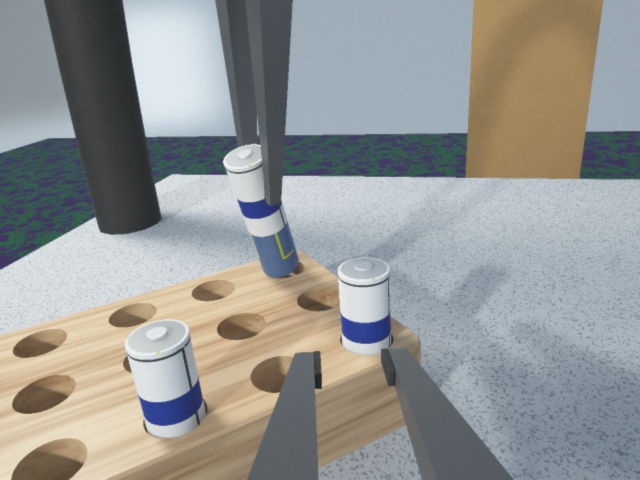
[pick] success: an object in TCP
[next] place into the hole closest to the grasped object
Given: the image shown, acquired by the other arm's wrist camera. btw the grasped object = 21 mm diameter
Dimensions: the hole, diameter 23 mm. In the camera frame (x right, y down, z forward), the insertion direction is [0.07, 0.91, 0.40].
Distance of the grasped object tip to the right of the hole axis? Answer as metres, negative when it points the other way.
-0.0016
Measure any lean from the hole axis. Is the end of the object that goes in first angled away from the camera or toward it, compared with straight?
away
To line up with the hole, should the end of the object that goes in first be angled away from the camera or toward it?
toward
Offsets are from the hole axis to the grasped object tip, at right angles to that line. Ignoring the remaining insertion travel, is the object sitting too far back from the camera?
No.
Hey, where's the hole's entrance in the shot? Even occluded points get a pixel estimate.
(284, 268)
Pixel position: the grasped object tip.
(280, 264)
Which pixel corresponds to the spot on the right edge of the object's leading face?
(299, 260)
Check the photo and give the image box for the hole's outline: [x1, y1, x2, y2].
[263, 259, 304, 278]
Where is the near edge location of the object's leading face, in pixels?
(283, 277)
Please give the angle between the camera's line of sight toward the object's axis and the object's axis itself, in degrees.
50
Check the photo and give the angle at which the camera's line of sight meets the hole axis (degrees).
64
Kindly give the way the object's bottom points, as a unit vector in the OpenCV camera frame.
[0.19, 0.76, 0.63]
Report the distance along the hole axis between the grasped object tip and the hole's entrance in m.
0.0051 m
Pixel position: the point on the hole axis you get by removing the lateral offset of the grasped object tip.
(283, 260)
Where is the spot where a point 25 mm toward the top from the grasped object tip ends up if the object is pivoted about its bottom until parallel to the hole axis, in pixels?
(276, 222)
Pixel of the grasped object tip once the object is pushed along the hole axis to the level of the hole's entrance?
(281, 272)
